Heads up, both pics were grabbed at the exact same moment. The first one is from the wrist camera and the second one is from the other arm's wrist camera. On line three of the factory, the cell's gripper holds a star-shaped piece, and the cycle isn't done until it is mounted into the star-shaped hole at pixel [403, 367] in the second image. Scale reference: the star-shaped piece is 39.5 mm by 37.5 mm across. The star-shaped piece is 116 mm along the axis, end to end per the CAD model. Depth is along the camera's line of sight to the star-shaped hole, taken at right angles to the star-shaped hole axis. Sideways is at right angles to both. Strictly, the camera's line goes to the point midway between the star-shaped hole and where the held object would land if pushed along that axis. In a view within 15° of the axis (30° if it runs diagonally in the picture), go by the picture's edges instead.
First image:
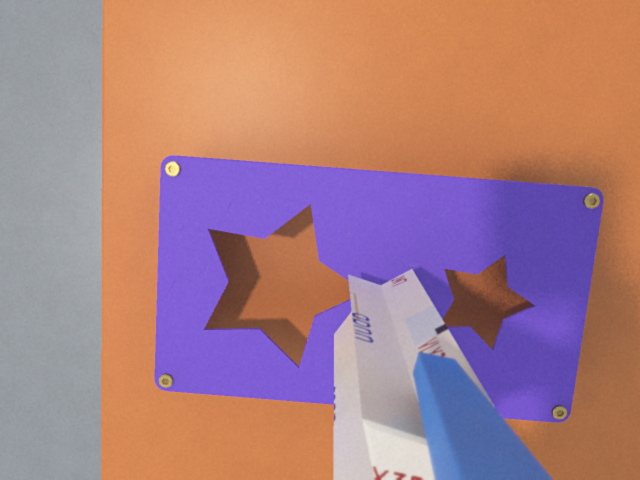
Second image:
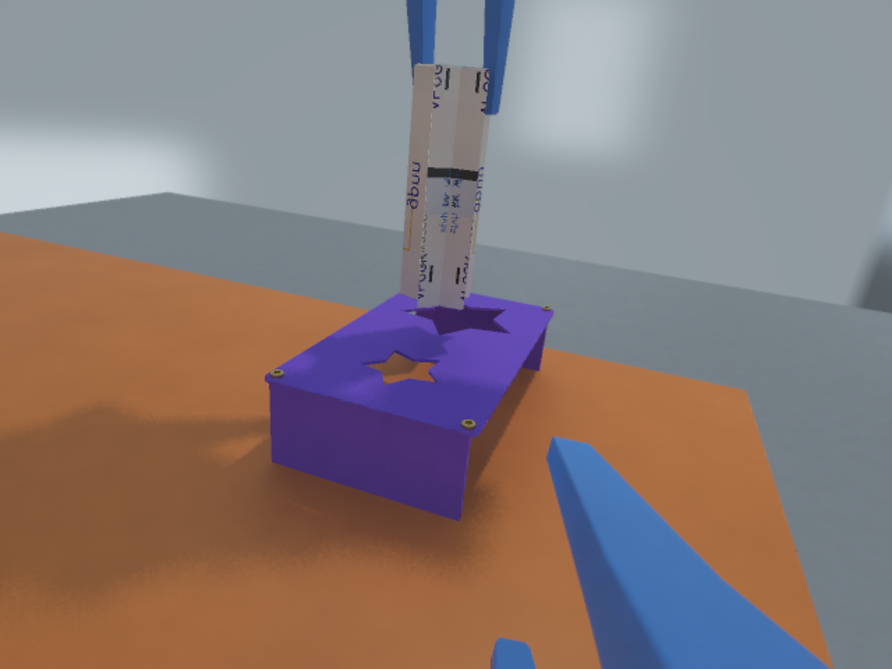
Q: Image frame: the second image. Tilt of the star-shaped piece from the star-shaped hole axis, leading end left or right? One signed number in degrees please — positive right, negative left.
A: 0
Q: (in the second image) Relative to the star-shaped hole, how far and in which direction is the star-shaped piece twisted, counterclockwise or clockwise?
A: It's twisted 8° clockwise.
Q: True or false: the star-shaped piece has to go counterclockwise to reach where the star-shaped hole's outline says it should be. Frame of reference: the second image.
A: True.
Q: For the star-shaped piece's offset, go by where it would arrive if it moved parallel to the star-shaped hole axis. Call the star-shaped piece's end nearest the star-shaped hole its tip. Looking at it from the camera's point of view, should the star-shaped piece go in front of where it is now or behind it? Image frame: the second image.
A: front
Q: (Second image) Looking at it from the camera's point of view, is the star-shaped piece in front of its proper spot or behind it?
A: behind
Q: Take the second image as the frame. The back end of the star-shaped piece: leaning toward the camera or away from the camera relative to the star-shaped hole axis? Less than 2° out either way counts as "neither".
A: neither
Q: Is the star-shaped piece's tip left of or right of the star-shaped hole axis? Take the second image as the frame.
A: right
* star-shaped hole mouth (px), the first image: [483, 302]
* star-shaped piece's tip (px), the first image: [383, 313]
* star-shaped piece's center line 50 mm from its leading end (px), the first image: [397, 363]
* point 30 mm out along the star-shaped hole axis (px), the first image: [503, 324]
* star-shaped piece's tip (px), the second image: [436, 299]
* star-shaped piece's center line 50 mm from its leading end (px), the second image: [444, 207]
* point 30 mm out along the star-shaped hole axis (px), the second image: [407, 310]
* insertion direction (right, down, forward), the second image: [-0.09, 0.92, 0.39]
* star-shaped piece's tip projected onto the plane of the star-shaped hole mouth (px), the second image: [433, 337]
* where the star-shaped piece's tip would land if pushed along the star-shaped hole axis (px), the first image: [378, 297]
